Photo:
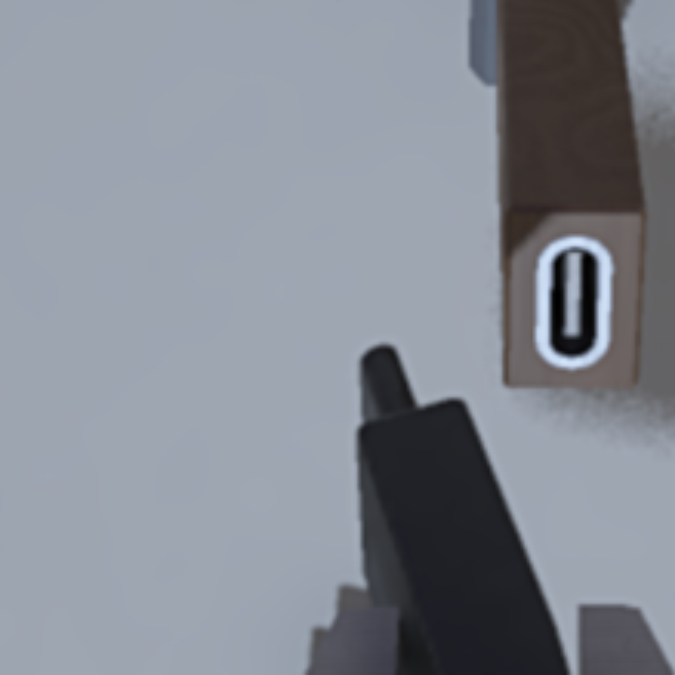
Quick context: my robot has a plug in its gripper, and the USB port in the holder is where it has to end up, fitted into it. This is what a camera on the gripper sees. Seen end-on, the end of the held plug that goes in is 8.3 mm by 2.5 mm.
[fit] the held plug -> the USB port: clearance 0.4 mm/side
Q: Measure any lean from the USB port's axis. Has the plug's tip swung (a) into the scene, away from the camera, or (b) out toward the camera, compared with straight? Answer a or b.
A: b
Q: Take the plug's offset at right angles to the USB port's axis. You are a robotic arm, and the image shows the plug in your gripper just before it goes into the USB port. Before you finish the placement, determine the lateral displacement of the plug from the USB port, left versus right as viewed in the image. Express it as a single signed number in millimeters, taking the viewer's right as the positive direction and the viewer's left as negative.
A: -12 mm
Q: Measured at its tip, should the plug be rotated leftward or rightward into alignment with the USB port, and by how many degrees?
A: Rightward, 18°
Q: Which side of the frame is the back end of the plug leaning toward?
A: Right
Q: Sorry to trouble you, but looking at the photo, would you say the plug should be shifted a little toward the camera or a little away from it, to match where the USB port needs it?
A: away
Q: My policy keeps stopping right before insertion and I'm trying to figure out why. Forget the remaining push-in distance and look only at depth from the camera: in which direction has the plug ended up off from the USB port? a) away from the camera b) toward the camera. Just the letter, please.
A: b
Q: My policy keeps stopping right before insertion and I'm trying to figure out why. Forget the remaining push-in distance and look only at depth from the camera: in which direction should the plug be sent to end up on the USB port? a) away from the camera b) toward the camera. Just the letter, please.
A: a
